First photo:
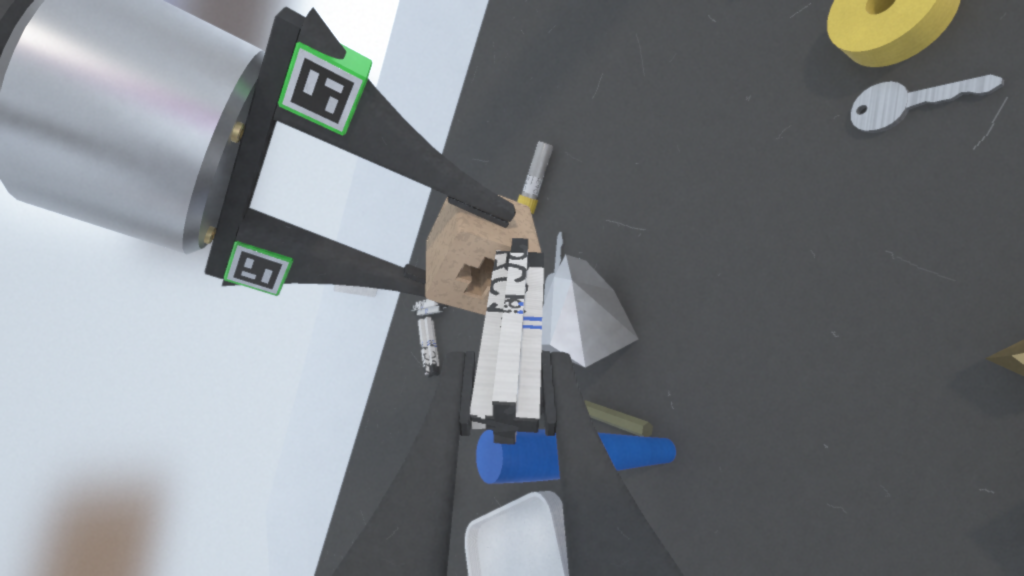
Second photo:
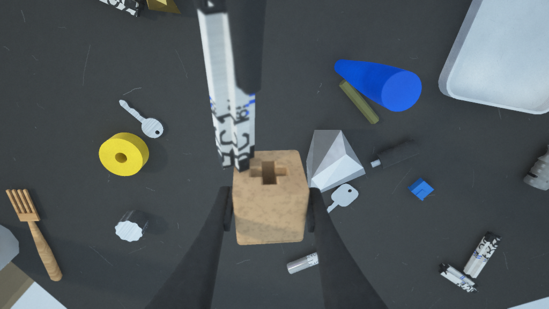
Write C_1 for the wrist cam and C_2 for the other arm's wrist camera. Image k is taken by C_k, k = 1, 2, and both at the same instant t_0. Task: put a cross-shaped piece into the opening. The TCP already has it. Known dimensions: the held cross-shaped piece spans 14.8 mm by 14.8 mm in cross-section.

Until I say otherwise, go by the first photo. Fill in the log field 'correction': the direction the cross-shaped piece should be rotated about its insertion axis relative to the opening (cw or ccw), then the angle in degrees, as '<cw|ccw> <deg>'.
cw 27
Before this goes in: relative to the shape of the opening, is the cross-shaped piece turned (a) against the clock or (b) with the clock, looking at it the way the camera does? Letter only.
a
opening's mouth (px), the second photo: (268, 170)
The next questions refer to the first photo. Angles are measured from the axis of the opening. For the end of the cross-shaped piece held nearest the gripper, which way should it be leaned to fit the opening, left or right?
right
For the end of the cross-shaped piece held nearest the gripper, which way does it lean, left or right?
left
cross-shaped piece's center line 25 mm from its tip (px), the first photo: (515, 310)
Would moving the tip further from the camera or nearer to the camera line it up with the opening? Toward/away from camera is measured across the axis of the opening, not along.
further
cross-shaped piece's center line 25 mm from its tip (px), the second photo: (234, 115)
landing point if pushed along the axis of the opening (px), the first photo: (519, 253)
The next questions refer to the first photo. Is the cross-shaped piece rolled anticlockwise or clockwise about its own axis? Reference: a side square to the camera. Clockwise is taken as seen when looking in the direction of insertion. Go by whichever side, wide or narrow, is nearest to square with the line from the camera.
anticlockwise
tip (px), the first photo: (520, 257)
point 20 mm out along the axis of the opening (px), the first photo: (488, 323)
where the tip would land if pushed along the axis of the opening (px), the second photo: (237, 163)
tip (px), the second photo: (236, 160)
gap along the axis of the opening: 1.9 mm
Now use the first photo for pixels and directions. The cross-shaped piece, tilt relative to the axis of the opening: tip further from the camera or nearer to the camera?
further
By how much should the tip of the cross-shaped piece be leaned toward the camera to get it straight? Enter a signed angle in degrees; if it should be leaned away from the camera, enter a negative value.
5°
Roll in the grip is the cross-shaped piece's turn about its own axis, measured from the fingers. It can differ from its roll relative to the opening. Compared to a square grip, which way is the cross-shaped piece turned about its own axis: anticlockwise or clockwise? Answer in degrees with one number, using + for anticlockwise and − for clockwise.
0
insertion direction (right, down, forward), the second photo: [-0.02, 0.81, 0.58]
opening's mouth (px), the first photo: (483, 278)
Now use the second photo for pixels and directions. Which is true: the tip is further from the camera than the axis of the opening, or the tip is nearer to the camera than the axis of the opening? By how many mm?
6.1 mm further
